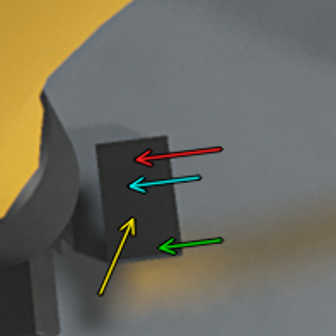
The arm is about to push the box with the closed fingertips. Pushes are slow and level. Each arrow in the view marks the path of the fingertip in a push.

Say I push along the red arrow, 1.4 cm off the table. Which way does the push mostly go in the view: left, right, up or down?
left

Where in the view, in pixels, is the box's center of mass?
[139, 200]

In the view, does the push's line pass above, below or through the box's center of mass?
Above it

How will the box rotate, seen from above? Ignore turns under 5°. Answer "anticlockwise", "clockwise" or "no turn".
anticlockwise
